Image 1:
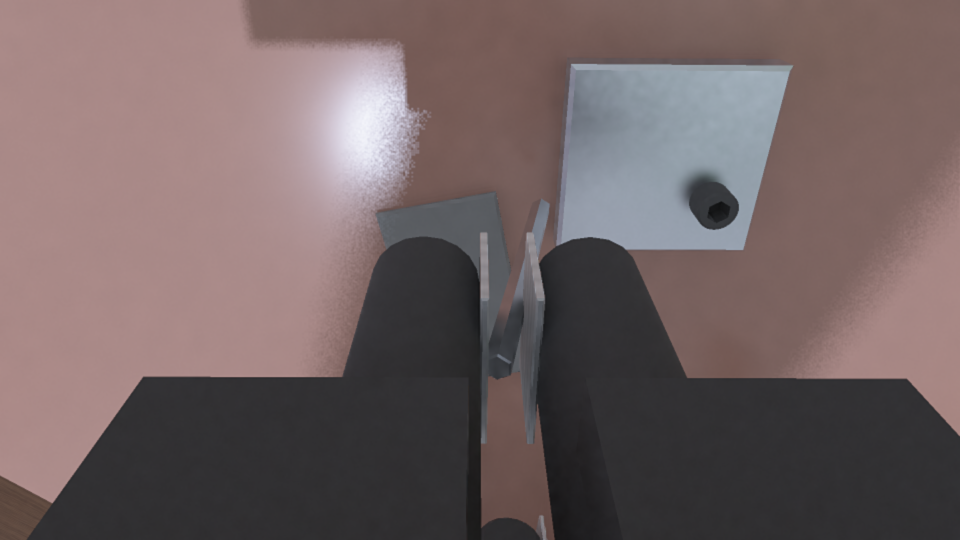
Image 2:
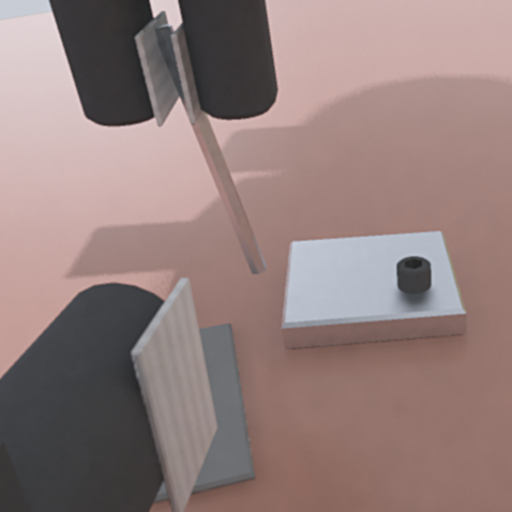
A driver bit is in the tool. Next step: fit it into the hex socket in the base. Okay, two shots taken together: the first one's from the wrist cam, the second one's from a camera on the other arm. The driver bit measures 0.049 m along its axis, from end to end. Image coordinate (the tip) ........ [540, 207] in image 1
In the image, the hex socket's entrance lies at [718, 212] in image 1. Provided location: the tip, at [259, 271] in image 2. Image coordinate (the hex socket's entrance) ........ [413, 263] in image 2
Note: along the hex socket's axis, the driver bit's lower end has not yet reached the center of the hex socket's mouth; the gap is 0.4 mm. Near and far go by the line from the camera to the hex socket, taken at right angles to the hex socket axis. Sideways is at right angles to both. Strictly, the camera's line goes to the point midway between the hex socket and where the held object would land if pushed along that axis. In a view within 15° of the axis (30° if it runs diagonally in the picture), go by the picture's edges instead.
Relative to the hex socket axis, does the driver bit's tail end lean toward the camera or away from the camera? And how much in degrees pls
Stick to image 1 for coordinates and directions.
toward, 9 degrees

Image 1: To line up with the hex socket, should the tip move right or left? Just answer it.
right

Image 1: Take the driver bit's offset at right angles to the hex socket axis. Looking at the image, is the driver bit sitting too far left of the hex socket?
Yes

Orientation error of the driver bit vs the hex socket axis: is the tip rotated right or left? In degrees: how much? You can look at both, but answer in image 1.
right, 8 degrees

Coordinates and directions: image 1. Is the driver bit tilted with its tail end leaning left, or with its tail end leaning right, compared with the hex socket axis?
left

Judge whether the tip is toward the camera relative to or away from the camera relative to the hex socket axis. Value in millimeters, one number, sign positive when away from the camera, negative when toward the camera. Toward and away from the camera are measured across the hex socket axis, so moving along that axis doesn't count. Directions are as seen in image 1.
-17.5

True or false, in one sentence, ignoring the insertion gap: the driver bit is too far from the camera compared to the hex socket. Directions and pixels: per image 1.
False, it is not too far from the camera.
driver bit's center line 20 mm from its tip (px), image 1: [527, 255]
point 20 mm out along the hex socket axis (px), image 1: [764, 268]
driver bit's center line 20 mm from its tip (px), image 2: [224, 182]
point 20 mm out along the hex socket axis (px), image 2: [410, 175]
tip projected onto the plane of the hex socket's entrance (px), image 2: [260, 272]
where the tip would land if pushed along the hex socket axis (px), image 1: [540, 206]

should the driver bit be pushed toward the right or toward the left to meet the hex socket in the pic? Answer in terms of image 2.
toward the right

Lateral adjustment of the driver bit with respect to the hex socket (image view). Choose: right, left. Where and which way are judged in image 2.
Right

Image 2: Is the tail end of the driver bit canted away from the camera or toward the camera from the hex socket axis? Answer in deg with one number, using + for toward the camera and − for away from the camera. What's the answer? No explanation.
-4

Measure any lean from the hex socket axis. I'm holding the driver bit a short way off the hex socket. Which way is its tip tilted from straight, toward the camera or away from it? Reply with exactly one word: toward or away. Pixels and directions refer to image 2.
toward
